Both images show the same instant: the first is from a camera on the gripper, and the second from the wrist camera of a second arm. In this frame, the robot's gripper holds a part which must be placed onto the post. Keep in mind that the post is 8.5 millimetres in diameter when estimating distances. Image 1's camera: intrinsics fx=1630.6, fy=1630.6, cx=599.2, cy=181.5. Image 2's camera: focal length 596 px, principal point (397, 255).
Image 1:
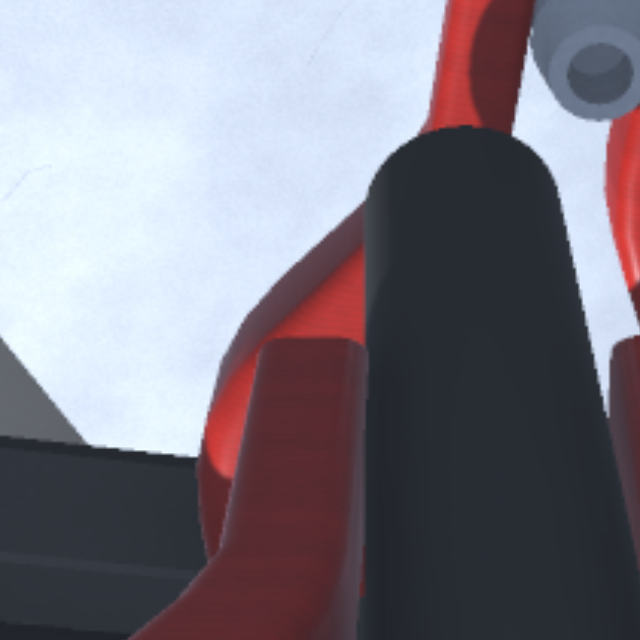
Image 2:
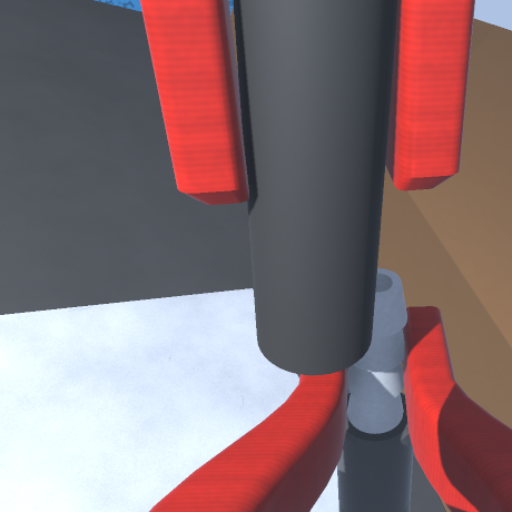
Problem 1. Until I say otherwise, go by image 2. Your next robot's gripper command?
Swing the part's rear end 3.1 deg to the left, pivoting on its leading end. Move the part 7.5 mm to the right and 10.5 mm further from the camera. Then guide it straight on.
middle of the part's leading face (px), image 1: (462, 210)
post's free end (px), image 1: (600, 74)
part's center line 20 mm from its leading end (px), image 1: (481, 390)
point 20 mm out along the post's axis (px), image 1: (629, 221)
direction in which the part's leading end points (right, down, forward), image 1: [-0.13, -0.48, 0.87]
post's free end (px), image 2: (376, 282)
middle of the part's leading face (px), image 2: (315, 335)
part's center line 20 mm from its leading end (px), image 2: (316, 176)
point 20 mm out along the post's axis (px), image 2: (377, 135)
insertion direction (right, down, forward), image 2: [-0.03, 0.83, 0.55]
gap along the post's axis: 0.5 mm
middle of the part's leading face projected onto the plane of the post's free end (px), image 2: (315, 339)
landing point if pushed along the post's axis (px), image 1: (462, 207)
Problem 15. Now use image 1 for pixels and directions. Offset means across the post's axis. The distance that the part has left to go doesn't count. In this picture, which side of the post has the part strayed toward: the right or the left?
It has strayed toward the left.
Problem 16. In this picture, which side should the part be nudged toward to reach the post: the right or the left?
It should be nudged toward the right.
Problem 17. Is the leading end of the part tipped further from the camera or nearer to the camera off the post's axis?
nearer
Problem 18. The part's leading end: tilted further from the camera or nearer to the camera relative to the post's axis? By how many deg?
2.3 deg nearer
